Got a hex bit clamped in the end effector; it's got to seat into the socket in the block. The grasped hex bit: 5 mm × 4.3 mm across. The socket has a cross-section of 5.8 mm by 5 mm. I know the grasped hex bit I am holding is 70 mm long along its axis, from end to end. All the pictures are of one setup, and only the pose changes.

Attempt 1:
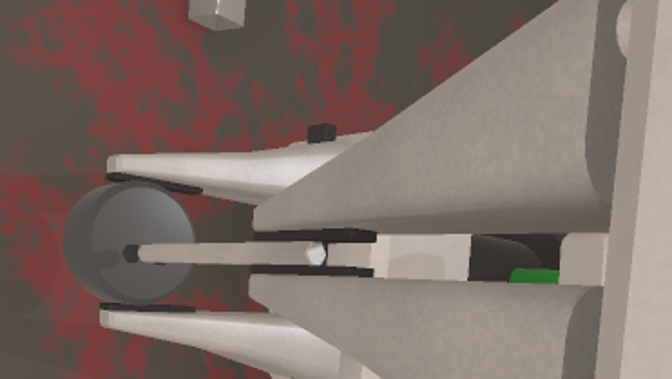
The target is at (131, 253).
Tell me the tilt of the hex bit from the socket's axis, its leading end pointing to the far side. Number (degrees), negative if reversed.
0.0
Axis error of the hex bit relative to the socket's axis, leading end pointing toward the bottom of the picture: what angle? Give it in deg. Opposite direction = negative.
0.0
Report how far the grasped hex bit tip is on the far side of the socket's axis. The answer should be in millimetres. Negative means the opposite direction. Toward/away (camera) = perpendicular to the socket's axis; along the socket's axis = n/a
0.0
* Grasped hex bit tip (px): (145, 253)

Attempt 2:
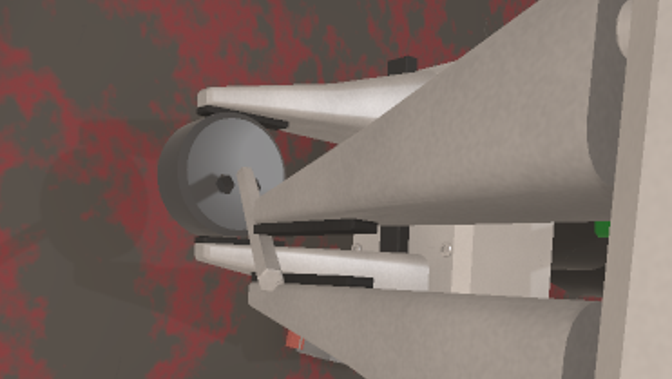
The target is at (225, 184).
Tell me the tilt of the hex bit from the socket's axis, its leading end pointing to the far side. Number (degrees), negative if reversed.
28.7
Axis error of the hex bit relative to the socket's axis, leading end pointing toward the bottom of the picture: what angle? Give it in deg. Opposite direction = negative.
-15.7
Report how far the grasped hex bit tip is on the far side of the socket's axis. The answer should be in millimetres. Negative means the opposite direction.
2.5
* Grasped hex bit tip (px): (245, 174)

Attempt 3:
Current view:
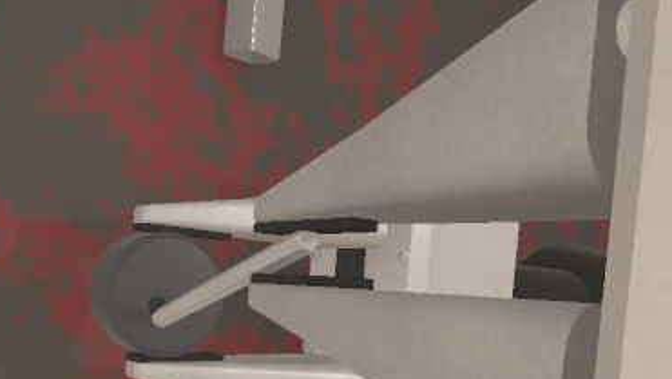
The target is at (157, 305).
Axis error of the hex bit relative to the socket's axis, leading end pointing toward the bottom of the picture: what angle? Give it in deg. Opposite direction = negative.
16.0
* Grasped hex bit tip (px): (159, 318)
